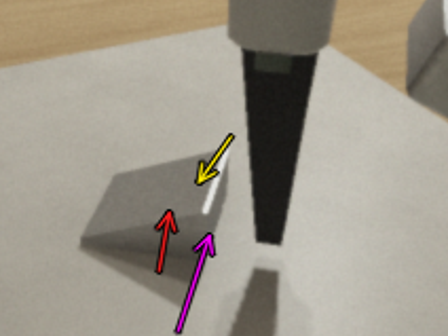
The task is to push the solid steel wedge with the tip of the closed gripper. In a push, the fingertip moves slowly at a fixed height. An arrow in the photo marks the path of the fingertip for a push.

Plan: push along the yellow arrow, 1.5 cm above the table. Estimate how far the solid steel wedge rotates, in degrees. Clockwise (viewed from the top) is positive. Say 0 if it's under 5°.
17
